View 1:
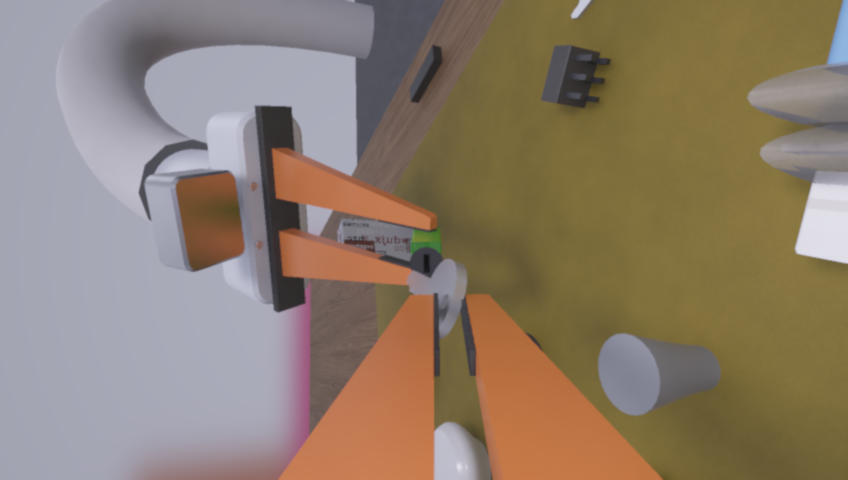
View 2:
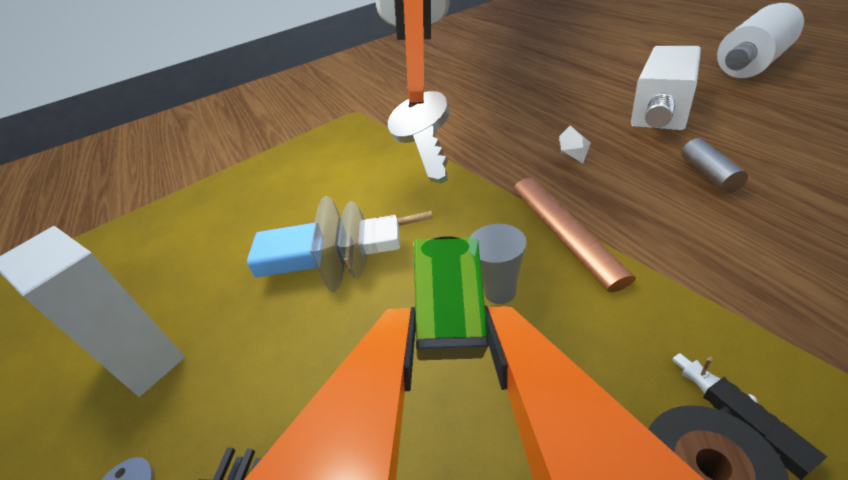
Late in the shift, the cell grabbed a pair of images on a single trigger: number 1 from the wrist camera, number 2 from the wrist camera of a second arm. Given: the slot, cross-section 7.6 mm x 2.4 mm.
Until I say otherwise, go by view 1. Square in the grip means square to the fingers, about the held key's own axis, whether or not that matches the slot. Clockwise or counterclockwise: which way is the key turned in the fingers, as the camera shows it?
clockwise
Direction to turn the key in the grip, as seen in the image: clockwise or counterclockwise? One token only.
counterclockwise
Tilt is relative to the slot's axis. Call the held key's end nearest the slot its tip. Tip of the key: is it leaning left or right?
Left.
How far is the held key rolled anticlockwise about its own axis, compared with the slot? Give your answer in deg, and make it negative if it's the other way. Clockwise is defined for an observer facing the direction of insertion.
-22
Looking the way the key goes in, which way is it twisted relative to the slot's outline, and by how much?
Clockwise, 22°
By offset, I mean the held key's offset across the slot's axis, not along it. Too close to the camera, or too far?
Too far.
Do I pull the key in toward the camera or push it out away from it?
Pull it in toward the camera, 1 mm.
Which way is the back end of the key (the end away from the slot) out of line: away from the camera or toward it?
Toward it
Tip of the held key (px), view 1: (409, 279)
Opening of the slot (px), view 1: (426, 263)
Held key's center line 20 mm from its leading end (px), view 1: (425, 289)
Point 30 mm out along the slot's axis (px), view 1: (425, 290)
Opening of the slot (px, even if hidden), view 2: (445, 248)
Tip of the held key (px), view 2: (443, 179)
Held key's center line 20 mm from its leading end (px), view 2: (428, 141)
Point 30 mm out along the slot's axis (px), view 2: (439, 159)
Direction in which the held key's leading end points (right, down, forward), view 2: [0.20, 0.70, -0.69]
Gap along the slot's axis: 19 mm
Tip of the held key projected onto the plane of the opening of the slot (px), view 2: (446, 238)
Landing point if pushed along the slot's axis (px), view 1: (412, 264)
